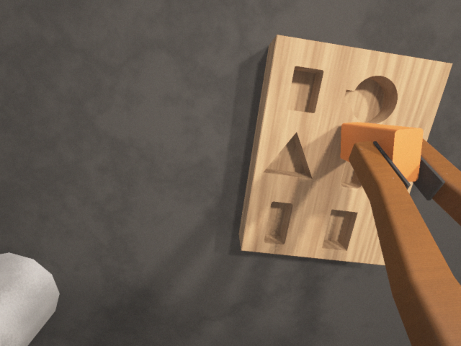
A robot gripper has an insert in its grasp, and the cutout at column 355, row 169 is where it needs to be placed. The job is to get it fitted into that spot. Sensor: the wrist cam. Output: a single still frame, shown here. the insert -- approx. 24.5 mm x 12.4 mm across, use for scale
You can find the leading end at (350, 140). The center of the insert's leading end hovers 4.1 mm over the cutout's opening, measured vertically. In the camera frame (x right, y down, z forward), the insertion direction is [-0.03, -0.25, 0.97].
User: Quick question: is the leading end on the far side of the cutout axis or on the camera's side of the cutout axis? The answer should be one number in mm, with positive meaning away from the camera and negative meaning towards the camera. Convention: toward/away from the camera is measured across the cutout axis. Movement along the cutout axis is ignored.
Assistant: -15.3
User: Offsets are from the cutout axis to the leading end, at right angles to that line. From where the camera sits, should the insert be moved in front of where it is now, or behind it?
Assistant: behind
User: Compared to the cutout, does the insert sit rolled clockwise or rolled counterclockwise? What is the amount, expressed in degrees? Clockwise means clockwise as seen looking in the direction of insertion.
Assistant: Counterclockwise, 12°
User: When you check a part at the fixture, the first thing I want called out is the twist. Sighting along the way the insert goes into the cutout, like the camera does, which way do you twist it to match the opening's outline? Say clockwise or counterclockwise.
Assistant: clockwise
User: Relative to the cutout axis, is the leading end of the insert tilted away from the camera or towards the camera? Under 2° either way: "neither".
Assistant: Away
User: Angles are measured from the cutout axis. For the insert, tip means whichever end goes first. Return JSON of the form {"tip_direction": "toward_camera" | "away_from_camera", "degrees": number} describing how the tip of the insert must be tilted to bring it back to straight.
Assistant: {"tip_direction": "toward_camera", "degrees": 3}
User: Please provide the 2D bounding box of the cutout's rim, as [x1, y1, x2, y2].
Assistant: [340, 149, 371, 189]
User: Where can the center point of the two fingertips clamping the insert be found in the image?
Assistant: (384, 149)
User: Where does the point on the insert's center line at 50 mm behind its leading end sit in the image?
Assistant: (396, 153)
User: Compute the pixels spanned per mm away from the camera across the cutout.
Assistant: 1.3
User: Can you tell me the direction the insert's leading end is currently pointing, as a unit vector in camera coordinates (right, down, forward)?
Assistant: [0.02, -0.25, 0.97]
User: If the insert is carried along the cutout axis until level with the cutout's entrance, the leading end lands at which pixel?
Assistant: (347, 140)
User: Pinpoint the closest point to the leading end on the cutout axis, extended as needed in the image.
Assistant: (358, 171)
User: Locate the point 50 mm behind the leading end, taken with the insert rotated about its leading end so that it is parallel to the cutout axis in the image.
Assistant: (401, 153)
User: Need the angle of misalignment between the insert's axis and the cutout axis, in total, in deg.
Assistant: 3°
